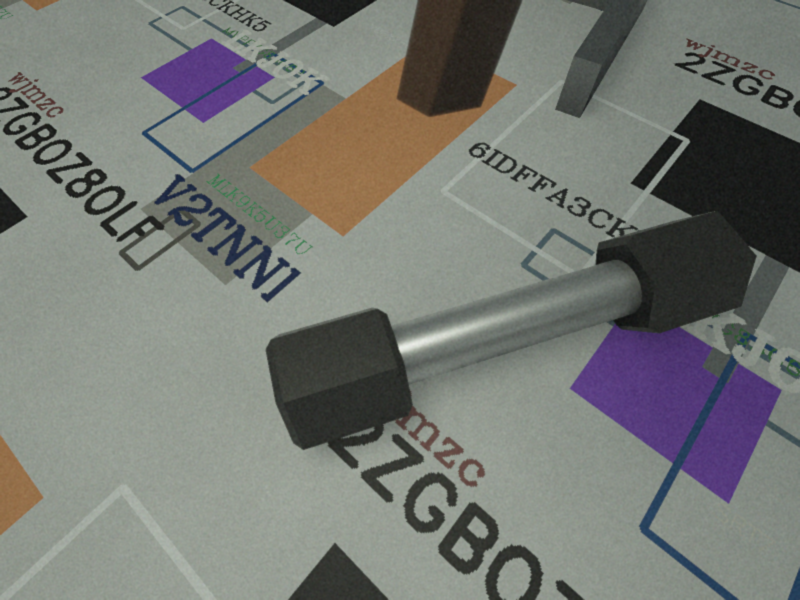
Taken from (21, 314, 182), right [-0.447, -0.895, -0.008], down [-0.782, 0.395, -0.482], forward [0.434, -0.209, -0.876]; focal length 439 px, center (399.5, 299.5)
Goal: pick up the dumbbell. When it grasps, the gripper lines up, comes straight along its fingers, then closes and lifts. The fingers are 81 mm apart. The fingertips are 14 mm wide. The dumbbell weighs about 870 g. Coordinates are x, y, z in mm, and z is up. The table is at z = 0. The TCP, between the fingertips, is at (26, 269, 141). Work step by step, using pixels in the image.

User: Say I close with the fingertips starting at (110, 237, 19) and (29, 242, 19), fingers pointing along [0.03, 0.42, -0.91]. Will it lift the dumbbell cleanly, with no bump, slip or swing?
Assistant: Open fingertips: (468, 252) and (569, 419)
Their height above the table: 19 mm
Way in: clear.
The fingers overlap it by 18 mm from their tips.
Width at the pads: 24 mm
Once gripped, the pads press on it about 5° from head-on.
Weight: about 870 g
Center of mass: (513, 320)
The pads can hold that.
Answer: Yes.
